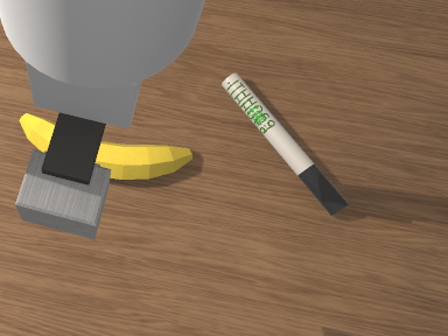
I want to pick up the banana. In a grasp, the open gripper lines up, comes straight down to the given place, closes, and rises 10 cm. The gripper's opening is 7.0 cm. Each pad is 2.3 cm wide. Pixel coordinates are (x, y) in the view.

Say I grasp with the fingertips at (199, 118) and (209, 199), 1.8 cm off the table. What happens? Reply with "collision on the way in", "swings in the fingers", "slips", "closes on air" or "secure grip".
closes on air
